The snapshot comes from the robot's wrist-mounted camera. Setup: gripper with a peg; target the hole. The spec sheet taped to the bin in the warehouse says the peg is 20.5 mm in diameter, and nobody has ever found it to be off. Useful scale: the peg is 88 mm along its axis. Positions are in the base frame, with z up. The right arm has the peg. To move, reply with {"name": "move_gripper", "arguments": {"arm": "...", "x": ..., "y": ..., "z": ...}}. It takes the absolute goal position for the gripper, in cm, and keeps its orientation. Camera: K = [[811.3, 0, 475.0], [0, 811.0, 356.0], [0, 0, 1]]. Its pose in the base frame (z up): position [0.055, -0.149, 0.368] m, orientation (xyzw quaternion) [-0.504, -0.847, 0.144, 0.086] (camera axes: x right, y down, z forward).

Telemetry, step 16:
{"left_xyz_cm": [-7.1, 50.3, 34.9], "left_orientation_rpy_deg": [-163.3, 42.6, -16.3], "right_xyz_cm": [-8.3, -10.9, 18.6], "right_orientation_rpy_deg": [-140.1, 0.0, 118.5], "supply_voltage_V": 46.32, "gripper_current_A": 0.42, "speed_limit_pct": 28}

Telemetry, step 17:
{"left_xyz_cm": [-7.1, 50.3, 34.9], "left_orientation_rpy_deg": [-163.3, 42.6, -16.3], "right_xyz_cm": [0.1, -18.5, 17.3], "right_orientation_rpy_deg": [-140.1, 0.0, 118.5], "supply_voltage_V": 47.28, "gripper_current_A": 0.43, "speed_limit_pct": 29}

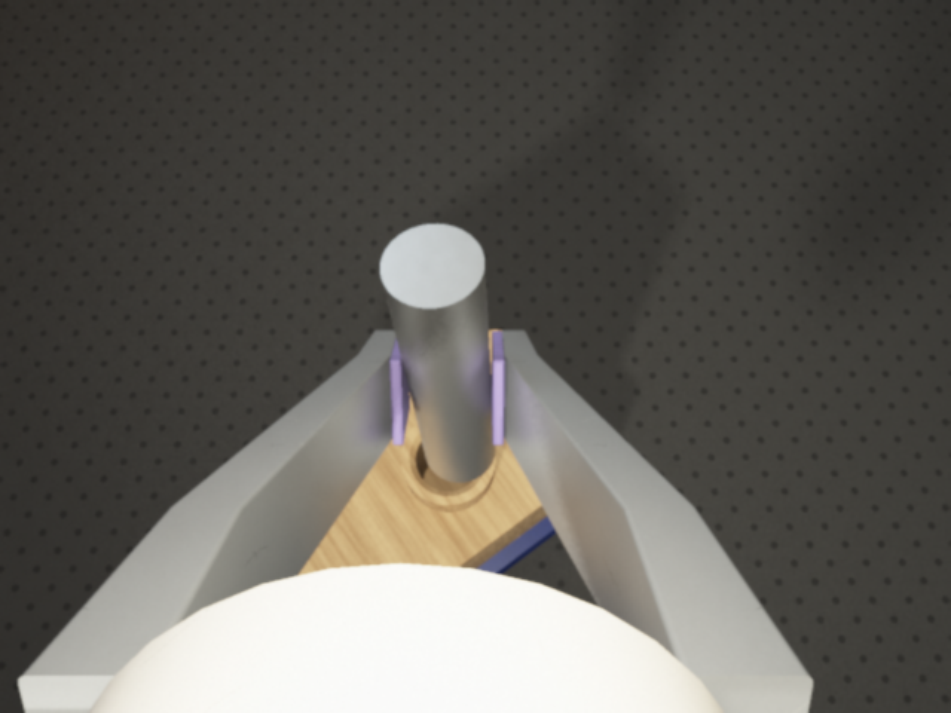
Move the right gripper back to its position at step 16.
{"name": "move_gripper", "arguments": {"arm": "right", "x": -8.3, "y": -10.9, "z": 18.6}}
